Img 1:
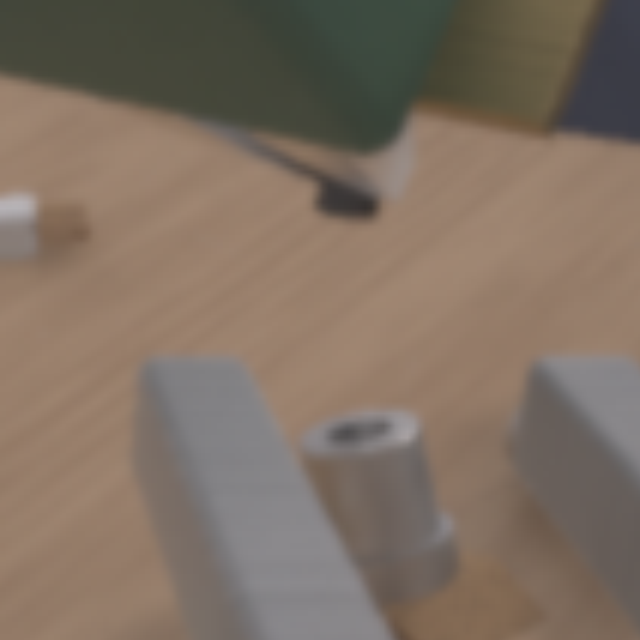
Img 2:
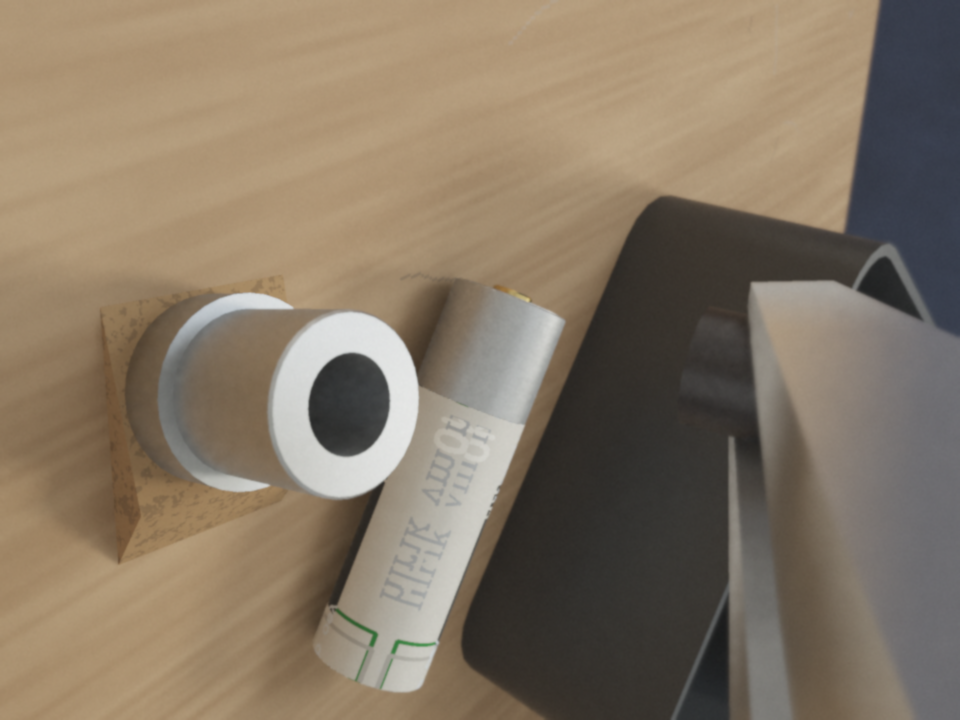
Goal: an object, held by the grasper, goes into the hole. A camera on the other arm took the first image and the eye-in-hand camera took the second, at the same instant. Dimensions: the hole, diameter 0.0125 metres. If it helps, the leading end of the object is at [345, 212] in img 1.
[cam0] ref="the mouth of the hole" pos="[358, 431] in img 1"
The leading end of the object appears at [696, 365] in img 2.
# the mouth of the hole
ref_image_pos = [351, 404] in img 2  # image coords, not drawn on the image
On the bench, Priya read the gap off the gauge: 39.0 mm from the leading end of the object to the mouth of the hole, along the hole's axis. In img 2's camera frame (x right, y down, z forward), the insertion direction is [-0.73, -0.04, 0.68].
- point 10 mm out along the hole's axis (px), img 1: [347, 381]
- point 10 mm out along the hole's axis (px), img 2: [408, 411]
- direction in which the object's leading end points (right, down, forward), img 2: [-0.89, -0.24, 0.40]
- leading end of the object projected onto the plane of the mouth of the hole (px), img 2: [420, 350]
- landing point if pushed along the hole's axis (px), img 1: [386, 406]
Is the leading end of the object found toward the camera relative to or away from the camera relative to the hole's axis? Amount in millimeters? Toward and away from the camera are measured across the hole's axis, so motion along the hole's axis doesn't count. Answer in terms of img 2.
away, 10.5 mm
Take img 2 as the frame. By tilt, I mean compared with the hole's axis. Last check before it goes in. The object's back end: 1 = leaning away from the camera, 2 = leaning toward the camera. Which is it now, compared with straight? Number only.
1
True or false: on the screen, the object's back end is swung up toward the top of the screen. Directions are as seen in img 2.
False
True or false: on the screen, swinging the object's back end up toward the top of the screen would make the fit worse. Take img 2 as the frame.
False
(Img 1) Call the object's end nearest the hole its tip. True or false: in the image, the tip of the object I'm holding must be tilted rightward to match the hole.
True
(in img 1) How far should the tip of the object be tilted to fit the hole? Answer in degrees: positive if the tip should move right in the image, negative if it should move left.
+21°
